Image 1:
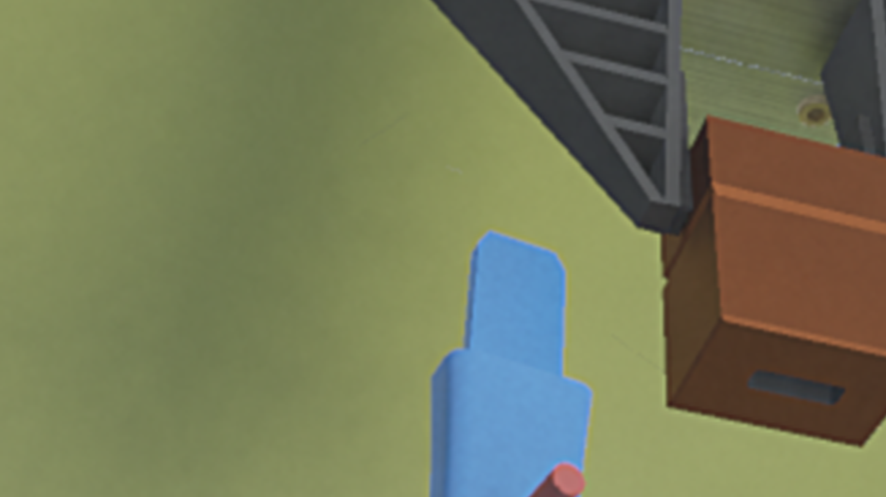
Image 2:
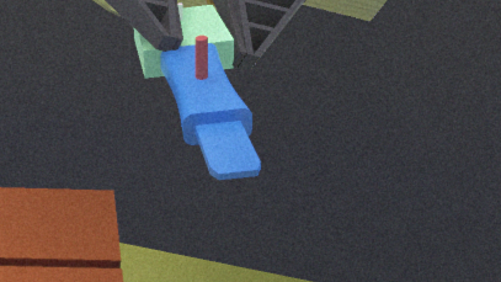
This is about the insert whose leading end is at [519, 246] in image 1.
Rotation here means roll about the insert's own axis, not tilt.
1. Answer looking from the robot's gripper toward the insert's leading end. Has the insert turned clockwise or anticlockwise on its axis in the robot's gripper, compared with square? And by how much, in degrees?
22 degrees clockwise
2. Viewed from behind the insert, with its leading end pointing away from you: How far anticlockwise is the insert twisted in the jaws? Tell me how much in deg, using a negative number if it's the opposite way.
-22
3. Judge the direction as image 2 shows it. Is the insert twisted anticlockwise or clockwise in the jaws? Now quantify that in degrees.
22 degrees anticlockwise
